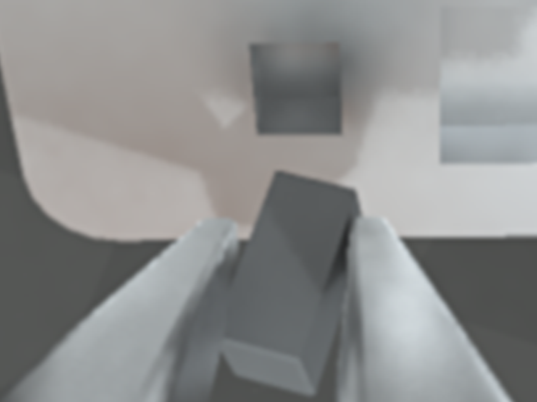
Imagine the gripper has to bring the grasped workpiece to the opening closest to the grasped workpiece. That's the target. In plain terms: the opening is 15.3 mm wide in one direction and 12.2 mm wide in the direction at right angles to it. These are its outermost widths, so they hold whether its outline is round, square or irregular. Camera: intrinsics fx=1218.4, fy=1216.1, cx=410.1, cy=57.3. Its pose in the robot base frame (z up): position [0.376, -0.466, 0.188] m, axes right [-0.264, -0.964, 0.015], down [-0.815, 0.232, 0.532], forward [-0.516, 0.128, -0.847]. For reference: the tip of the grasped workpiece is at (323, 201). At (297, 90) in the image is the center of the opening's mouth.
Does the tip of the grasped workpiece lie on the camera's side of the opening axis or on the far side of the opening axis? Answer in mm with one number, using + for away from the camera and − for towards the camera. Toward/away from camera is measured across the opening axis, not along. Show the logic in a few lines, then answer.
Tip at (323, 201), opening at (297, 90)
Gap along the axis ≈ 16.0 mm
Pushed straight in, it lands at (328, 129)
Its miss has a component of 36.4 px away from the camera
Scale that way ≈ 5.9 px/mm
Offset = 36.4 / 5.9 = 6.2 mm
So: 6.2

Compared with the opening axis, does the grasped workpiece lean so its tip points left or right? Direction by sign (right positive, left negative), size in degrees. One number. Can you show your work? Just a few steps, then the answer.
Tip at (323, 201)
20 mm back along its center line: (271, 346)
If it were straight, that would be at (316, 310)
The difference has a component of 40.5 px left
At about 8.46 px/mm, that's 40.5 / 8.46 = 4.8 mm
Its rear end leans asin(4.8 / 20) = 14° that way, so its tip points right
So: 14

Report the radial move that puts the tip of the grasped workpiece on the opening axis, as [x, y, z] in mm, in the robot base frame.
[7.6, 2.2, 0.0]

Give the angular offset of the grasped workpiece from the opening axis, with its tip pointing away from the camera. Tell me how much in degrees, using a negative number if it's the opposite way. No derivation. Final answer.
-29

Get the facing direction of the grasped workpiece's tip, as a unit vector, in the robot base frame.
[0.35, -0.40, -0.85]

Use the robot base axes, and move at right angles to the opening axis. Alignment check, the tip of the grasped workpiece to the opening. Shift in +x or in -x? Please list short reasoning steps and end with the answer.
Move right ≈ -4.9 mm, along [-0.38, -0.93, 0.00]
Move away from the camera ≈ -6.2 mm, along [-0.93, 0.38, 0.00]
x: -4.9 × -0.38 + -6.2 × -0.93 = 7.6 mm
So: +x

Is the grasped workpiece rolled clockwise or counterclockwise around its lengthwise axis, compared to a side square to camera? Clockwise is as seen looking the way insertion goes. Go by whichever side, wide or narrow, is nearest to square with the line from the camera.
Counterclockwise

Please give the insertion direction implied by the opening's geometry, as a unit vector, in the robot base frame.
[0.00, 0.00, -1.00]

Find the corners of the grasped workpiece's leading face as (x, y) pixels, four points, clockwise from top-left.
(280, 170), (354, 188), (364, 230), (295, 213)

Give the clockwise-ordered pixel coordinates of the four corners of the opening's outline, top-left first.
(248, 43), (339, 42), (342, 135), (256, 135)

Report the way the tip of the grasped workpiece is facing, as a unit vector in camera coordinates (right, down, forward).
[0.28, -0.83, 0.49]

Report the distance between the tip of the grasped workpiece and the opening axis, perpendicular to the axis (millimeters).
7.9 mm
